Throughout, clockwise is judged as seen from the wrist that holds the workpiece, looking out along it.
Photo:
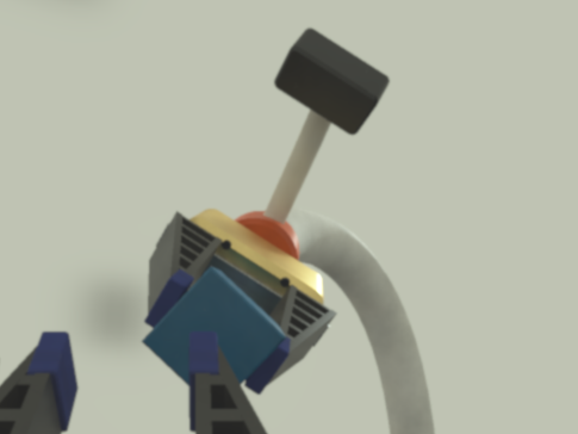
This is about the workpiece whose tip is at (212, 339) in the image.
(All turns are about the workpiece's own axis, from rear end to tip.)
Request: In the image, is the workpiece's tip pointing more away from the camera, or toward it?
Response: toward
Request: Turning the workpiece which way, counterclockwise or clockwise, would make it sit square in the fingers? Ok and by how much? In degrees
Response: clockwise, 11 deg
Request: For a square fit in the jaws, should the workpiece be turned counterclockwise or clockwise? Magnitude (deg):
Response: clockwise, 11 deg
